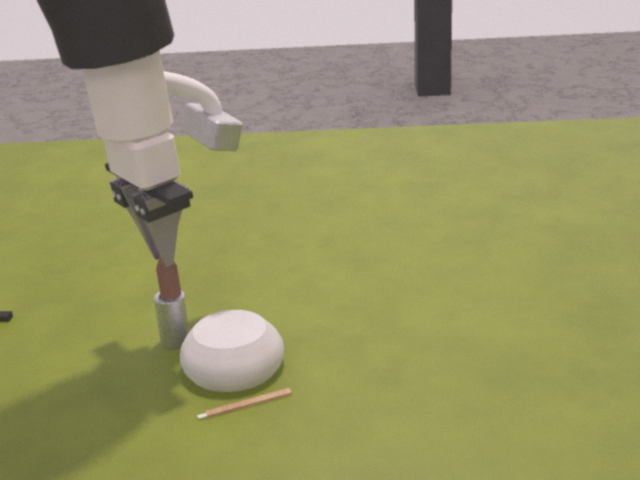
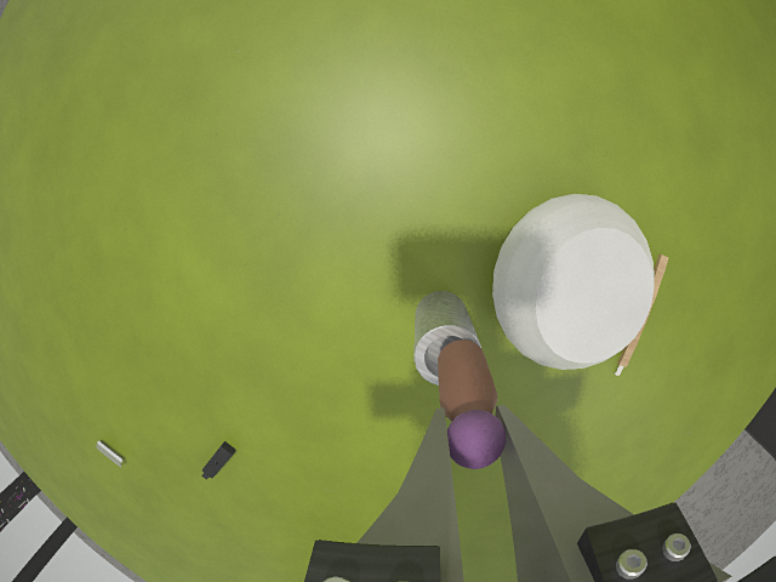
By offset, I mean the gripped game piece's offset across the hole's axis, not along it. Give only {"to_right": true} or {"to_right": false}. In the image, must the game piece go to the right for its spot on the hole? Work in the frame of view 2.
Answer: {"to_right": false}
